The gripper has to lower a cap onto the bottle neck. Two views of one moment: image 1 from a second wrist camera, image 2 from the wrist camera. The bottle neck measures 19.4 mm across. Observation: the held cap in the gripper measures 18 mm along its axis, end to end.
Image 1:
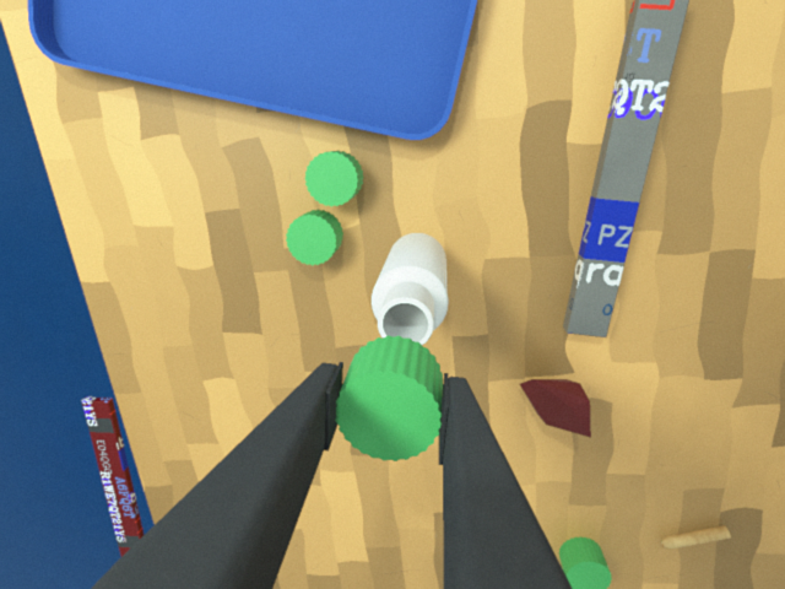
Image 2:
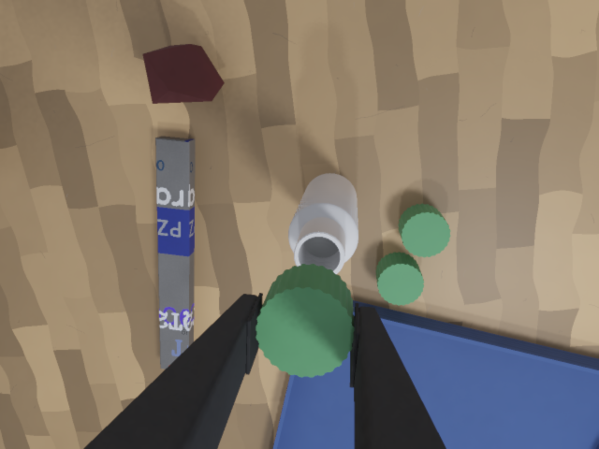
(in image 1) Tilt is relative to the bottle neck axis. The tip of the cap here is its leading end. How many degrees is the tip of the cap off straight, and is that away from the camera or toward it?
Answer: 4°, toward the camera
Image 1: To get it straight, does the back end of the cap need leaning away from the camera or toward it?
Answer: Toward the camera
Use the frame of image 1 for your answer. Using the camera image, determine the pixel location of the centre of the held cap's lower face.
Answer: (395, 377)
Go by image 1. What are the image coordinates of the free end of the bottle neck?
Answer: (405, 324)
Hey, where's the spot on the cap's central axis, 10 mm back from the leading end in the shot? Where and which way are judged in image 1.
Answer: (391, 399)
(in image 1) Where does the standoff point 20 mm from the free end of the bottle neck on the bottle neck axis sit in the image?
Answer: (400, 349)
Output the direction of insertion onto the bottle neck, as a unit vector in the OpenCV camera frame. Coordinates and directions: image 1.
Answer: [0.11, -0.30, 0.95]
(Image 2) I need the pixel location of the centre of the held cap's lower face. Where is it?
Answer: (309, 304)
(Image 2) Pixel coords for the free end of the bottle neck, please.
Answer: (319, 256)
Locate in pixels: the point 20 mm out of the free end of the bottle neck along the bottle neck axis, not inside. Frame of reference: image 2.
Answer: (314, 278)
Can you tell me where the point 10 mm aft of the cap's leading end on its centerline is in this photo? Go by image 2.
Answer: (306, 319)
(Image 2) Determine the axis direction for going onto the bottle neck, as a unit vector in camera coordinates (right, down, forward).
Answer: [0.11, -0.30, 0.95]
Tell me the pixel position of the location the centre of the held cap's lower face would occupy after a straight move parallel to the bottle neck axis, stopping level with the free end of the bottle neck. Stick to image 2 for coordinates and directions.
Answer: (318, 256)
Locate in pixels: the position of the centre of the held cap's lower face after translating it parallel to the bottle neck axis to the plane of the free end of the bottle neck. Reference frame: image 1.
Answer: (405, 324)
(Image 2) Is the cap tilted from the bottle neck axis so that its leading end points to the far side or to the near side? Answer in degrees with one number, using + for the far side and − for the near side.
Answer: 4
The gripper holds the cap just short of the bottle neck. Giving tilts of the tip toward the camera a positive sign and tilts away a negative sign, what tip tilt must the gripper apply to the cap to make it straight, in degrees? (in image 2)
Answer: +4°
